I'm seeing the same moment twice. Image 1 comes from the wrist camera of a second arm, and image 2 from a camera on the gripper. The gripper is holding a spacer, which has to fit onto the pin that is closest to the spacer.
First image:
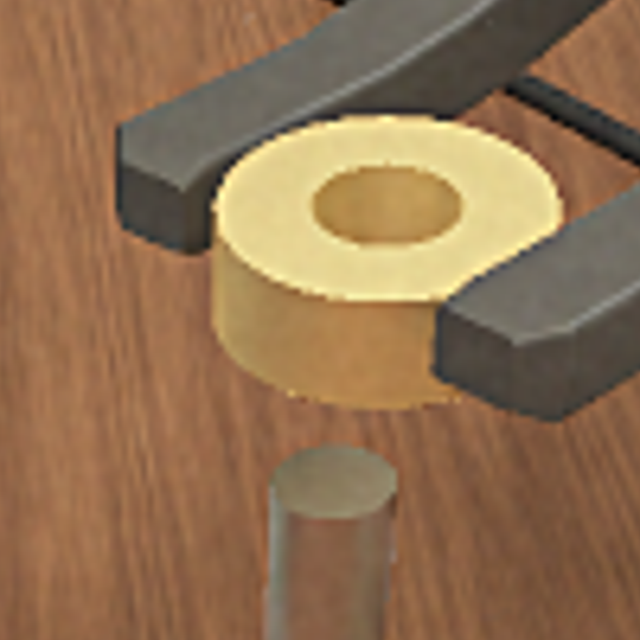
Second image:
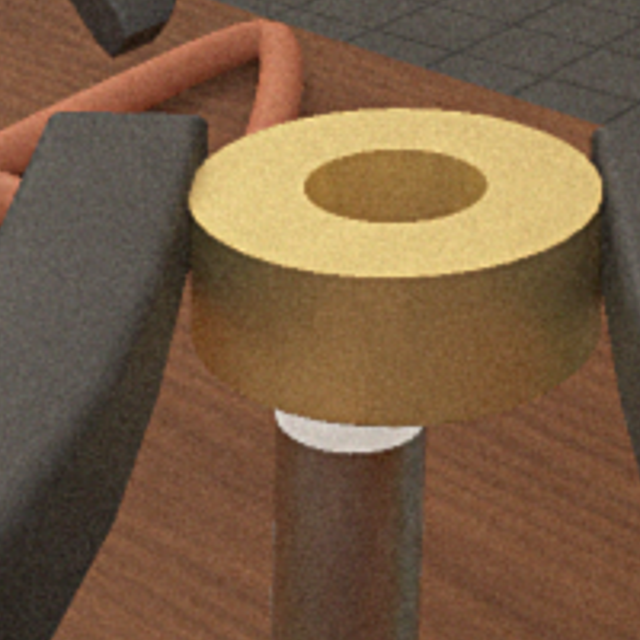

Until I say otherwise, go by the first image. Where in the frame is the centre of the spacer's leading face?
[376, 315]
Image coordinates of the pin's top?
[333, 481]
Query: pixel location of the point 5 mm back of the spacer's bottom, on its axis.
[383, 237]
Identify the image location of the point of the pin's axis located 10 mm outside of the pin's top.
[341, 331]
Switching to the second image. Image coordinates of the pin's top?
[351, 411]
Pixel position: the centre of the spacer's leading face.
[396, 324]
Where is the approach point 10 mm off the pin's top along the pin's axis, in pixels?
[357, 226]
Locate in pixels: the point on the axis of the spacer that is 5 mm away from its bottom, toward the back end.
[395, 224]
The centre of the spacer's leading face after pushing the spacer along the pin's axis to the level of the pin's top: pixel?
[391, 473]
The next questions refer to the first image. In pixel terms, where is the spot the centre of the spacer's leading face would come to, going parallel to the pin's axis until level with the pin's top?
[369, 429]
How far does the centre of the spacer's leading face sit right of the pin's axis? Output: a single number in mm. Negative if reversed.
2
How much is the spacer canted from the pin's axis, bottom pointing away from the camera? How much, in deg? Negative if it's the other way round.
2
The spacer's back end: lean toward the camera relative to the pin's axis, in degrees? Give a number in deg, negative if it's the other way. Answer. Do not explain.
2
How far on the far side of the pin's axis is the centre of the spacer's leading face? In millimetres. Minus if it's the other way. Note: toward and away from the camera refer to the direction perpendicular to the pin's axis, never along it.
6
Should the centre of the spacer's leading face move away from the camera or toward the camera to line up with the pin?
toward
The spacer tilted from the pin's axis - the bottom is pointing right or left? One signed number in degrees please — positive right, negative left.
-1
